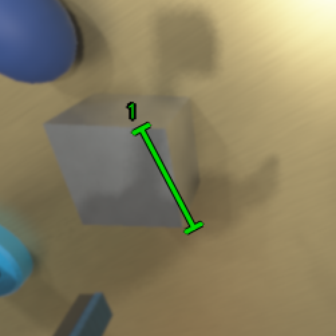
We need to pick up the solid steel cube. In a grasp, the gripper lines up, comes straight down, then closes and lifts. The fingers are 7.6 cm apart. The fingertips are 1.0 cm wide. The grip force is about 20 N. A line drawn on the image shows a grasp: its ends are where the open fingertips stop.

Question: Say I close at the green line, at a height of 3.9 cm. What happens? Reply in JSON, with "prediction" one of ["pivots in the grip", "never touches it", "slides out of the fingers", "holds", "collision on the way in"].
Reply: {"prediction": "collision on the way in"}
